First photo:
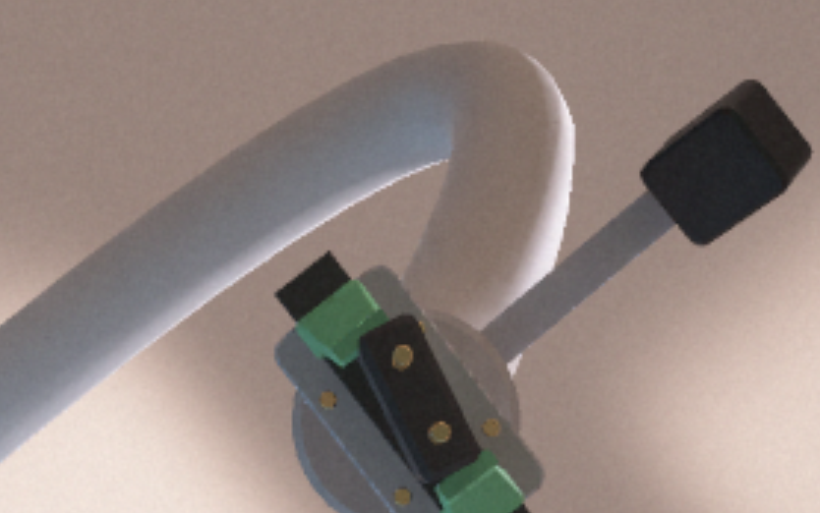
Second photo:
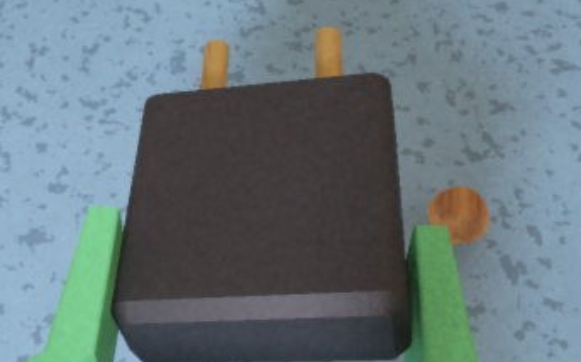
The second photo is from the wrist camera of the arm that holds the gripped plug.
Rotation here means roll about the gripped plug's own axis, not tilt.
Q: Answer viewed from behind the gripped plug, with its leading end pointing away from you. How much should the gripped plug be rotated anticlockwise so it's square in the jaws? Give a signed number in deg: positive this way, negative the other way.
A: -11
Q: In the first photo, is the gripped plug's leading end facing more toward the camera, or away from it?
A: toward
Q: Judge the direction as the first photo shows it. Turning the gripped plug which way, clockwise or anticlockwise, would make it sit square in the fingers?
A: anticlockwise
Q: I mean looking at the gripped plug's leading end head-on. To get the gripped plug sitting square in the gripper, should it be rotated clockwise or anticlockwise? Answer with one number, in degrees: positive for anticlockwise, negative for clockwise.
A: 11
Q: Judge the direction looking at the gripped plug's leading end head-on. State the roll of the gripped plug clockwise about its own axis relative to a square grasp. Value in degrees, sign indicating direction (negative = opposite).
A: 11
